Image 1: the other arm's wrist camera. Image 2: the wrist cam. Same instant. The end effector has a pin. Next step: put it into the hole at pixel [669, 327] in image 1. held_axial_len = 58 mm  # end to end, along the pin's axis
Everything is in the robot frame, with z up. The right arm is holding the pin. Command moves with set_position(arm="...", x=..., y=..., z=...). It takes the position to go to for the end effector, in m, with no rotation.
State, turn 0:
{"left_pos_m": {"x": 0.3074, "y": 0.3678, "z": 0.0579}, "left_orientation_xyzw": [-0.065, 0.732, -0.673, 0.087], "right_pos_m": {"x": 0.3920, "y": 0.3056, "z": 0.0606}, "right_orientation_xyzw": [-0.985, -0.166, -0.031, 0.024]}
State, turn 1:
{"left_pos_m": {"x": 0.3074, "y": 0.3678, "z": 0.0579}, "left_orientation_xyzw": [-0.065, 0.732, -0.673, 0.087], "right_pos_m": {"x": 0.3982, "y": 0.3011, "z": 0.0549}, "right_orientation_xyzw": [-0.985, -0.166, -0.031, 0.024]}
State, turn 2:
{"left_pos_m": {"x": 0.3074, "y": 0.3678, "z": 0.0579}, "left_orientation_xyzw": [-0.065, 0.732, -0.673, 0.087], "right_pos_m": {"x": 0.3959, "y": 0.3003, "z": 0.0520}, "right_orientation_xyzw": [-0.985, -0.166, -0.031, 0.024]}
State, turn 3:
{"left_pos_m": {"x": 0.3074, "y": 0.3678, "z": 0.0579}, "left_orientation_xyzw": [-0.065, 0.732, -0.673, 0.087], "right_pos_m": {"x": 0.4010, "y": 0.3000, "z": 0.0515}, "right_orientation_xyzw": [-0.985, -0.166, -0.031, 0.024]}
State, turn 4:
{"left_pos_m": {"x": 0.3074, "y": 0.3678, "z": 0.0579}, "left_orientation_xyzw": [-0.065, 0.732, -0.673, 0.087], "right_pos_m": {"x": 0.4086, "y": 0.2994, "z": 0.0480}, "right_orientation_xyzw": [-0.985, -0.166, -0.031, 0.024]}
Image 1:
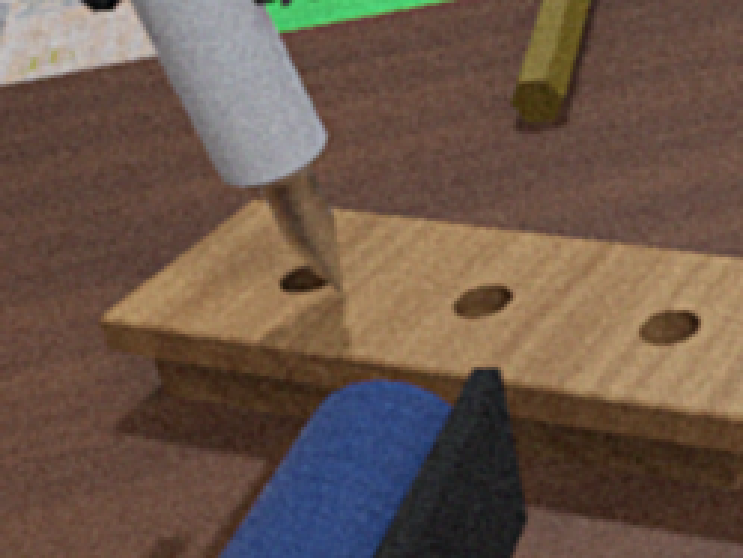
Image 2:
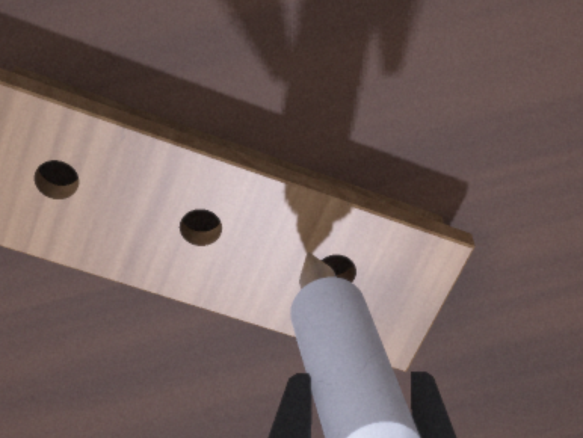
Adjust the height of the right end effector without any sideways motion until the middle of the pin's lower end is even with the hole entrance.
set_position(arm="right", x=0.4086, y=0.2994, z=0.0478)
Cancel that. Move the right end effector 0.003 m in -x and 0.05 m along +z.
set_position(arm="right", x=0.4056, y=0.2994, z=0.0980)
